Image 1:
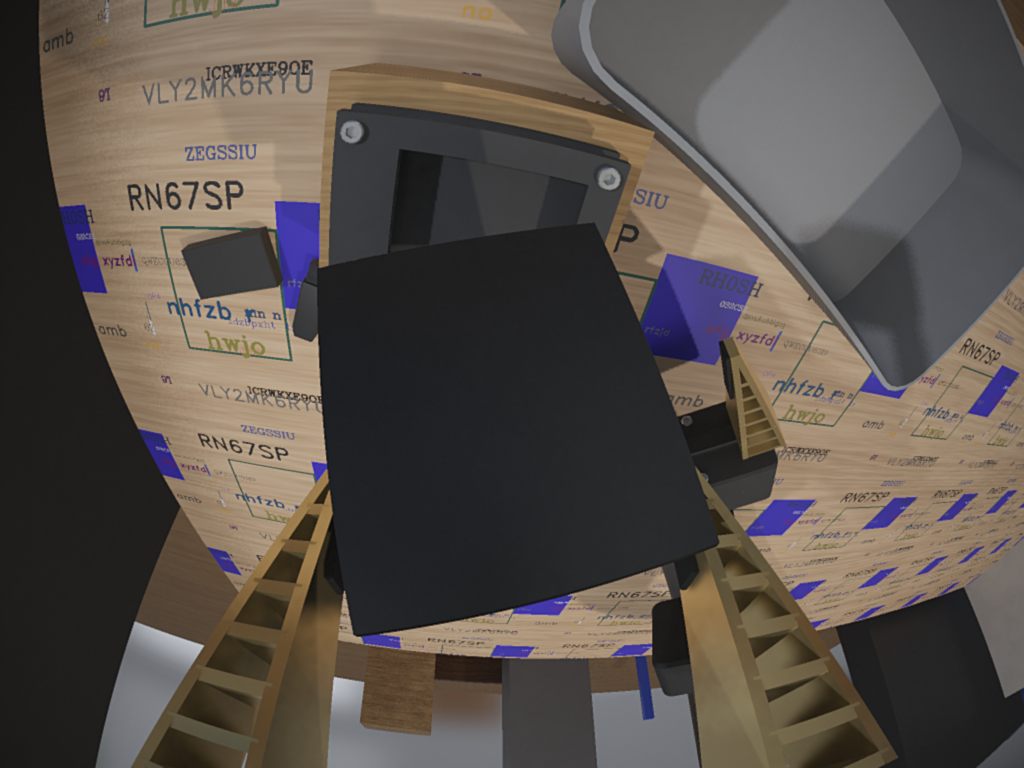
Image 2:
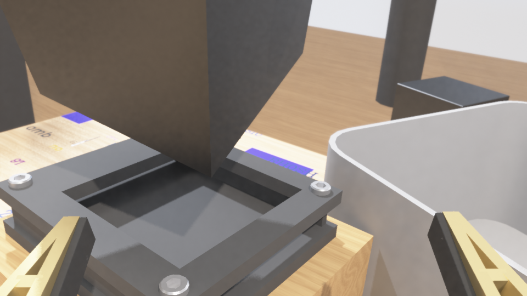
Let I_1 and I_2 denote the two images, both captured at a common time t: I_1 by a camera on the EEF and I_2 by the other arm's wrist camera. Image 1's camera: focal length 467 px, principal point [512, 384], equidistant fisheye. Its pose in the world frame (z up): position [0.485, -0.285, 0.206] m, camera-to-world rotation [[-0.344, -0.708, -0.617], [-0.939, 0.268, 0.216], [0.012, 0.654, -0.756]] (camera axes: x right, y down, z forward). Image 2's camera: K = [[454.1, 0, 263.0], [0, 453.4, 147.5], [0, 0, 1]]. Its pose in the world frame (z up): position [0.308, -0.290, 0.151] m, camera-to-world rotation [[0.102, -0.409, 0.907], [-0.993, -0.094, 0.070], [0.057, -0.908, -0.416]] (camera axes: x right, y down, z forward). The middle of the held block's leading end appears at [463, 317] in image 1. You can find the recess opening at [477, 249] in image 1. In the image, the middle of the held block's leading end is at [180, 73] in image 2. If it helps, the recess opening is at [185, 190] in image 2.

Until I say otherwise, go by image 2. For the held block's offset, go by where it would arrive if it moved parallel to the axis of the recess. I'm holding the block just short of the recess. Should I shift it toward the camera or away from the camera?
I should shift it toward the camera.
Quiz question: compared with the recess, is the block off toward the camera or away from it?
Away from it
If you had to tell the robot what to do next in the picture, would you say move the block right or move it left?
I'd say move it right.
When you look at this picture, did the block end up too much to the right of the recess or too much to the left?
left
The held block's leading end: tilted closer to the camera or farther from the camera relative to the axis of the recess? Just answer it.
Farther
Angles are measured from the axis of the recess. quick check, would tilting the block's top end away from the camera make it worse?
no
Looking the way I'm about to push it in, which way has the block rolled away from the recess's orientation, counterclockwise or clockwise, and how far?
Counterclockwise, 13°.
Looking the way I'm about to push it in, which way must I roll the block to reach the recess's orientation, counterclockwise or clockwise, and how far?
Clockwise, 13°.
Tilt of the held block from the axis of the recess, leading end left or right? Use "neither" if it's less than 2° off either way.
Right
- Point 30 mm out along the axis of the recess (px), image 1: [471, 299]
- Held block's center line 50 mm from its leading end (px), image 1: [514, 533]
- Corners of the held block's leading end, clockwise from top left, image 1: [317, 266], [594, 221], [558, 352], [375, 387]
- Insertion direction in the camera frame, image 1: [-0.01, -0.65, 0.76]
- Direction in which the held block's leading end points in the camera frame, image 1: [-0.23, -0.88, 0.40]
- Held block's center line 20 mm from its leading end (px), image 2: [175, 14]
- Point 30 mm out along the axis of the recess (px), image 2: [184, 102]
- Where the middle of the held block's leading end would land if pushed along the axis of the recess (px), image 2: [182, 189]
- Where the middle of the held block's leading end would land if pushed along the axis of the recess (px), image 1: [473, 248]
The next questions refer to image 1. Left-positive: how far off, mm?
1 mm
